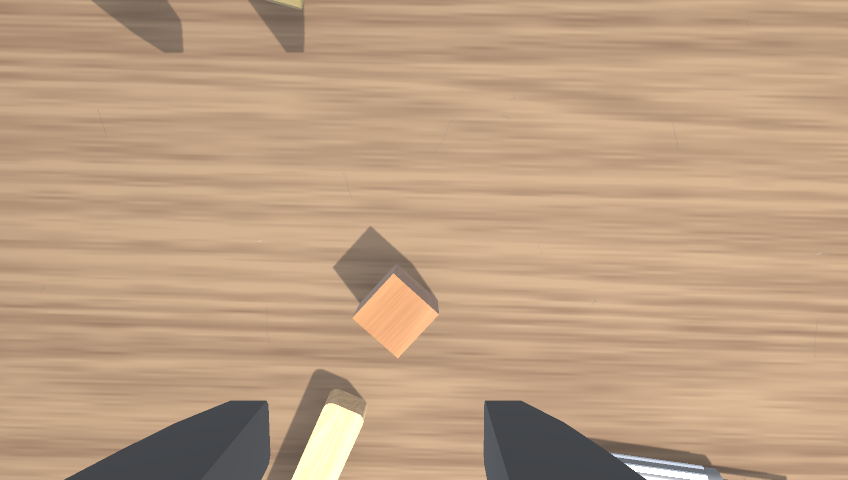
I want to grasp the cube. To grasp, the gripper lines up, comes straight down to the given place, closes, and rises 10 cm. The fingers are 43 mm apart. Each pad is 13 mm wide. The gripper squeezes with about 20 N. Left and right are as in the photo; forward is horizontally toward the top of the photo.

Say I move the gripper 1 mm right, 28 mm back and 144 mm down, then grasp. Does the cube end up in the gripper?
No

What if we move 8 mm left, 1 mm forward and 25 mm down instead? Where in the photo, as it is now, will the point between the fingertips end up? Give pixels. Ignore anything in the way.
(353, 377)
